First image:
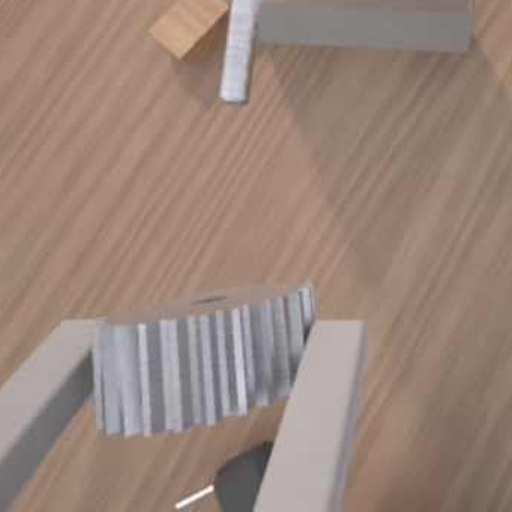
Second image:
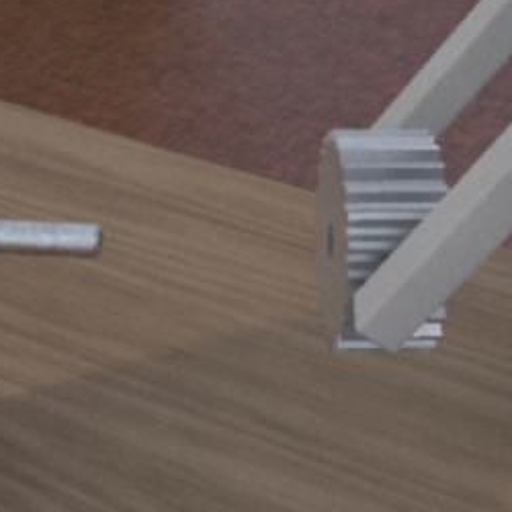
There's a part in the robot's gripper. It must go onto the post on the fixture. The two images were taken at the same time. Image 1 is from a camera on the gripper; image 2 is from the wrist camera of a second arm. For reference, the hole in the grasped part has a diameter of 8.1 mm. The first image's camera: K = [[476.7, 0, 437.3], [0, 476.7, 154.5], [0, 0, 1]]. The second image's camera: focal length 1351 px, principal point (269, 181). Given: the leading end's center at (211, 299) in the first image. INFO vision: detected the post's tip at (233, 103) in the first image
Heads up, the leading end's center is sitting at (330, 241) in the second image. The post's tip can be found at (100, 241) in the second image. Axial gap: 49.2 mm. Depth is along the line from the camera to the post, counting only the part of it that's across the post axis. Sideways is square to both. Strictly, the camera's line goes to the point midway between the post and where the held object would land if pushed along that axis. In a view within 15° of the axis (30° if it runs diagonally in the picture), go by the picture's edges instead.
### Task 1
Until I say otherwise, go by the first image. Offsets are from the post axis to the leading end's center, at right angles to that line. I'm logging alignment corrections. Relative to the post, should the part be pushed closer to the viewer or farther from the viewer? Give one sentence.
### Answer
It should be pushed farther from the viewer.

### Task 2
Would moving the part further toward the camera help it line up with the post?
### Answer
No

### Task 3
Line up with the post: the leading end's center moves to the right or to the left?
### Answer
left

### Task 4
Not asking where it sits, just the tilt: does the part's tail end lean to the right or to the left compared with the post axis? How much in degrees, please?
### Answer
11° right
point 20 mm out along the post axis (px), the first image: (223, 179)
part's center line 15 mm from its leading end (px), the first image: (215, 364)
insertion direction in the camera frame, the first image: [0.06, -0.99, 0.15]
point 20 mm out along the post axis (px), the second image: (193, 246)
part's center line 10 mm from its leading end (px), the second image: (376, 240)
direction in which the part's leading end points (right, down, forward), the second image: [-0.99, 0.00, -0.11]
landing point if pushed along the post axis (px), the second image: (101, 229)
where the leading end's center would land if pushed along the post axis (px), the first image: (236, 101)

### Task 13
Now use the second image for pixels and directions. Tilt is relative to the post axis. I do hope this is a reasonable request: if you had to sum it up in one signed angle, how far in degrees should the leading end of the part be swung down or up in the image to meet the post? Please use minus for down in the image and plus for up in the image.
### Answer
+3°

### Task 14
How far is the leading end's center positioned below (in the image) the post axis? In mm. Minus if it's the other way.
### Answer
-2.6

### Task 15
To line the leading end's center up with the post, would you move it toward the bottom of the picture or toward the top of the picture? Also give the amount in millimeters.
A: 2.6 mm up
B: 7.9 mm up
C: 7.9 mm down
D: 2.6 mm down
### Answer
D
